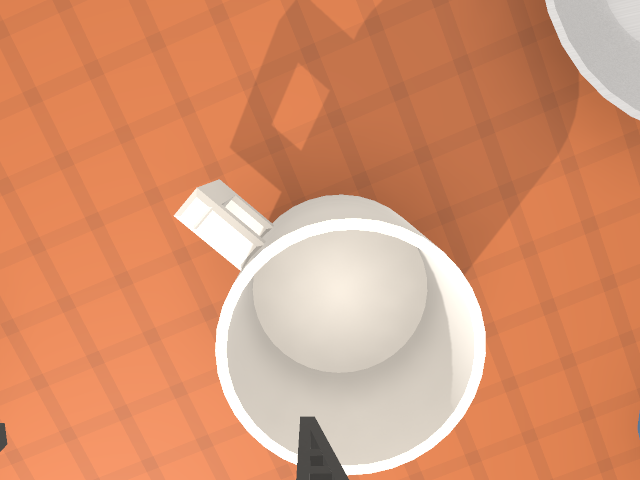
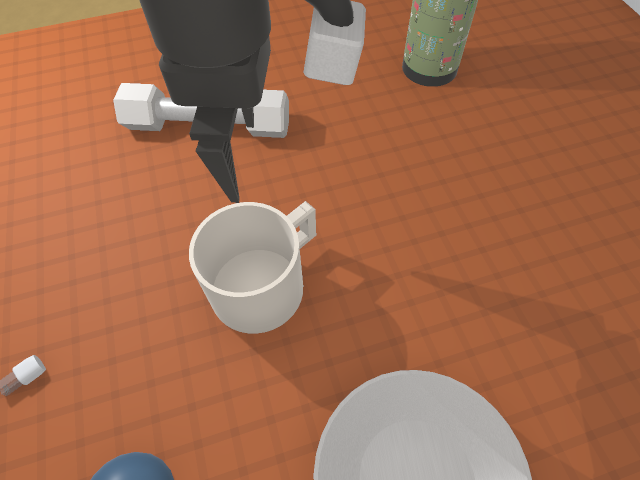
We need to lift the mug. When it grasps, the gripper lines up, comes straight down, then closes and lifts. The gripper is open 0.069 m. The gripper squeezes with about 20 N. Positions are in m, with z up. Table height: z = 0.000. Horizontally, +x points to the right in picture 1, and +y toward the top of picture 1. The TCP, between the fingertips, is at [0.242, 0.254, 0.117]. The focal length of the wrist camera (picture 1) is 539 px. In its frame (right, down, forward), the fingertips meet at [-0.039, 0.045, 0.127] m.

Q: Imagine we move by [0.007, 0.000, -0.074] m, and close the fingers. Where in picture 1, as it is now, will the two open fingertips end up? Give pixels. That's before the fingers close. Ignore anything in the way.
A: [137, 326] and [323, 323]

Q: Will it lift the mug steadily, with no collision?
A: Yes
